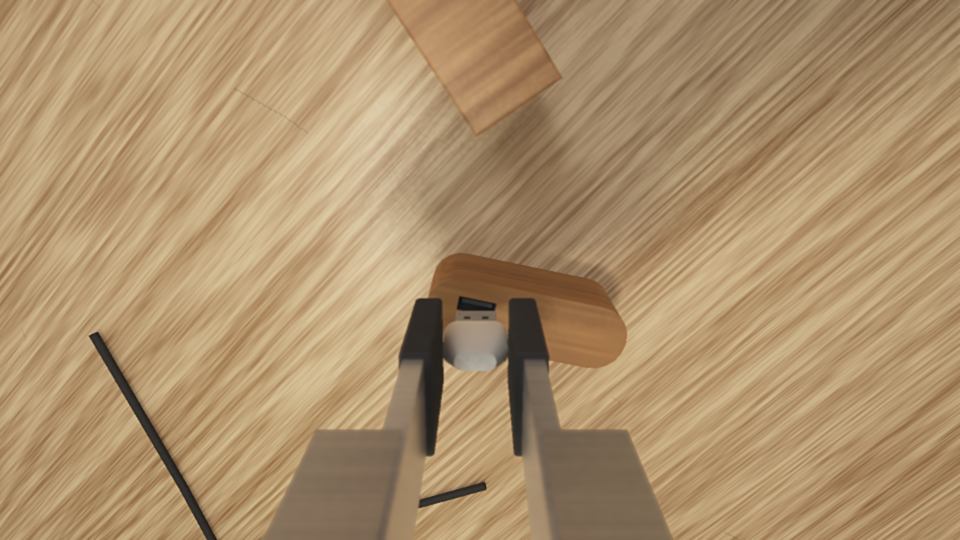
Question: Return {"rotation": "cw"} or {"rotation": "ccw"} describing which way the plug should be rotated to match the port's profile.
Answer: {"rotation": "cw"}
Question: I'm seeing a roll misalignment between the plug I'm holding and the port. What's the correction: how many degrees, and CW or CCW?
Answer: 12.2° CW
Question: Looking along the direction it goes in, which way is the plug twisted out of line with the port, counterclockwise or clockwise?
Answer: It's twisted 12.2° counterclockwise out of line.
